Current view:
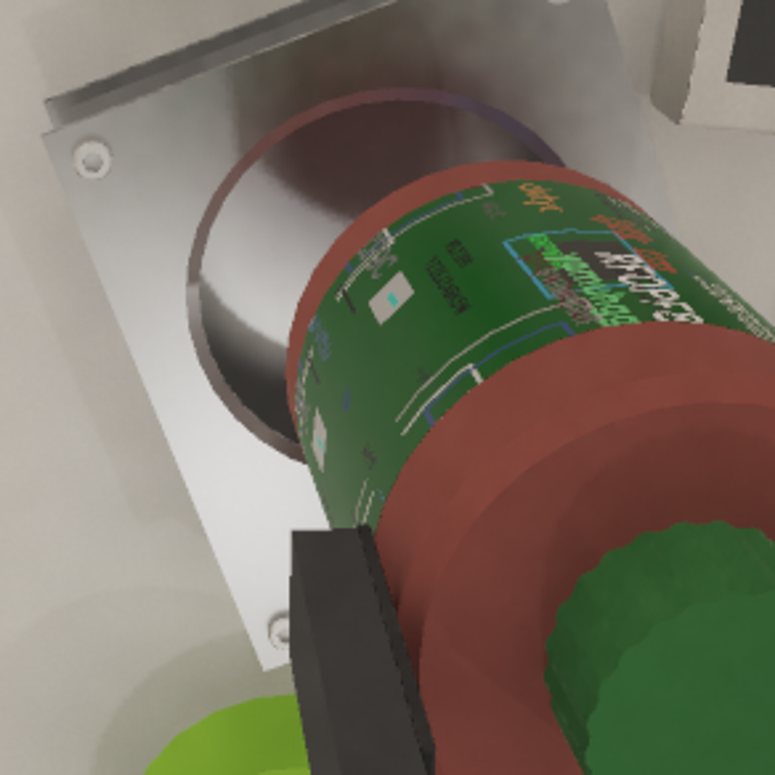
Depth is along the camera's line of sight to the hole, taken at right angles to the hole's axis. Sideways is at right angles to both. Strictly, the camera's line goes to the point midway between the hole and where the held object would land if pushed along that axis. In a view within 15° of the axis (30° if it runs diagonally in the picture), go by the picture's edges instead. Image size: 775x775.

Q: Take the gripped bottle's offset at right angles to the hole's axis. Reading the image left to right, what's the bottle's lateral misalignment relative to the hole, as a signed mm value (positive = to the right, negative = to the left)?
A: +7 mm
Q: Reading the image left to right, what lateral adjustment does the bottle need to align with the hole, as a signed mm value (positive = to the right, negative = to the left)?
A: -7 mm
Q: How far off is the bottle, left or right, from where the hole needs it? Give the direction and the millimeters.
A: 7 mm right
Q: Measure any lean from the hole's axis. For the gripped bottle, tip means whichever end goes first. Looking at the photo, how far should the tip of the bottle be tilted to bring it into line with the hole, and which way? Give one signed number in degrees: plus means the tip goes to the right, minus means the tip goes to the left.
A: 2°
